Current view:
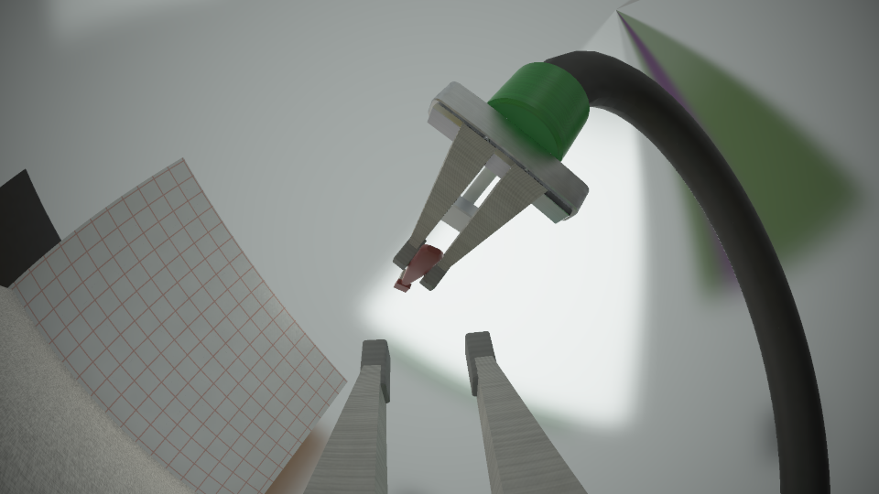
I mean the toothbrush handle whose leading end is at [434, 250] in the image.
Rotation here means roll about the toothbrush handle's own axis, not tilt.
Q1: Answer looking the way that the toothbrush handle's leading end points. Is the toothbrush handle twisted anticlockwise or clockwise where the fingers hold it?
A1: clockwise
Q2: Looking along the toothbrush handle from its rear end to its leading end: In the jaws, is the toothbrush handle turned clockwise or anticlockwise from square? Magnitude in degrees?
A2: clockwise, 15.0 degrees
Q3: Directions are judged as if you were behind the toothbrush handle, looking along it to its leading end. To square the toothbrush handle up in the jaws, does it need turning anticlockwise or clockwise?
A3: anticlockwise
